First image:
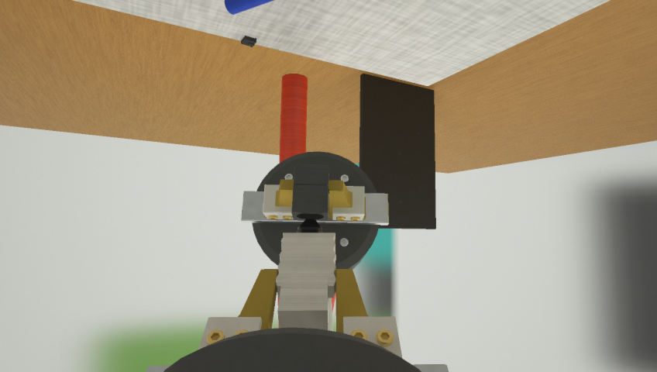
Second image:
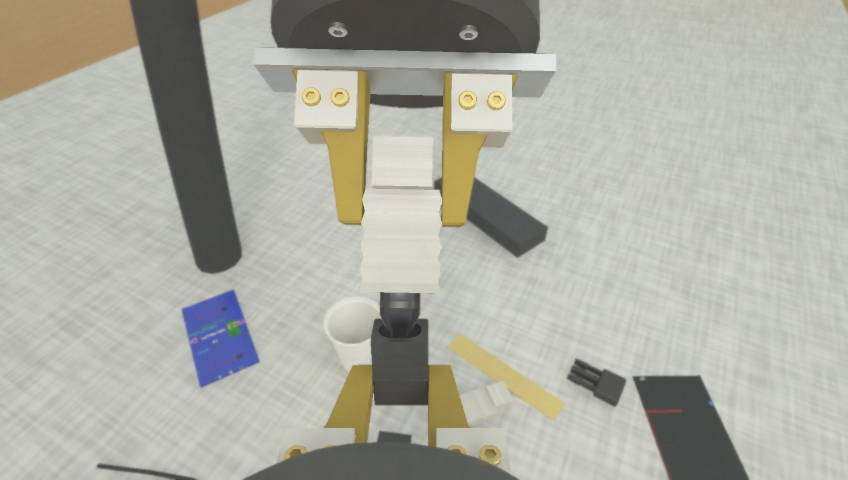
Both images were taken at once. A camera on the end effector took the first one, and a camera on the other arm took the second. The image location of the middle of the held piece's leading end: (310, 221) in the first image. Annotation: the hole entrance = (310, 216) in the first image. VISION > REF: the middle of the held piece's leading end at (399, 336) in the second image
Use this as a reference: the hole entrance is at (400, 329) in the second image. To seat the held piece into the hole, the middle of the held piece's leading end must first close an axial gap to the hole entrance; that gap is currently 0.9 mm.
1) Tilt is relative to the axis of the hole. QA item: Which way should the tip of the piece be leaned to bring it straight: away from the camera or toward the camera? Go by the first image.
The tip should be leaned 32° toward the camera.
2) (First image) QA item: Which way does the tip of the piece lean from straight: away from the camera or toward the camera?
The tip leans 32° away from the camera.
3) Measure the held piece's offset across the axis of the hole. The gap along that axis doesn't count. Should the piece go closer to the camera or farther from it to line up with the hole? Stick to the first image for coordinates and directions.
Closer
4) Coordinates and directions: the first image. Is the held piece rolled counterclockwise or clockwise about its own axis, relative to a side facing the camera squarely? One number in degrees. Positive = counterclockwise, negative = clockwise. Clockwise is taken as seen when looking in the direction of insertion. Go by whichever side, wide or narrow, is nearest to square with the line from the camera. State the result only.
5
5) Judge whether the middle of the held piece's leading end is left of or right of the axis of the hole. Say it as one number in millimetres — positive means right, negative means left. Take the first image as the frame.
0.2
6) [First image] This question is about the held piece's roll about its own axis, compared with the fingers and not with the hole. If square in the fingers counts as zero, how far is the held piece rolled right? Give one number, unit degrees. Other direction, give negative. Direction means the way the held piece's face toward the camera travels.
0
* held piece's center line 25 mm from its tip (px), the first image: (307, 260)
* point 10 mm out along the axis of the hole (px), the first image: (309, 237)
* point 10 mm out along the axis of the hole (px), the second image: (399, 300)
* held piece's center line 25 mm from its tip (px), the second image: (401, 247)
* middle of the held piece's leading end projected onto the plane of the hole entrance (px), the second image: (399, 339)
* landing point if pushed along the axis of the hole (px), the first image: (310, 219)
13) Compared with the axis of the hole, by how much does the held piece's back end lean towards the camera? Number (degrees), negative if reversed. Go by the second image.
-32
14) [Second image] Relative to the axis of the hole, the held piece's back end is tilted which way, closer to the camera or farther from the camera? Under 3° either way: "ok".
farther
